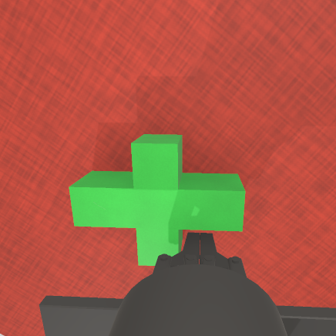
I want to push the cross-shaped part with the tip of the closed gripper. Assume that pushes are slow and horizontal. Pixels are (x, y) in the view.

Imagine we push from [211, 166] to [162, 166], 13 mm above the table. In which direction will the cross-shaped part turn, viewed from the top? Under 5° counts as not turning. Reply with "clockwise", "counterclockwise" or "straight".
counterclockwise
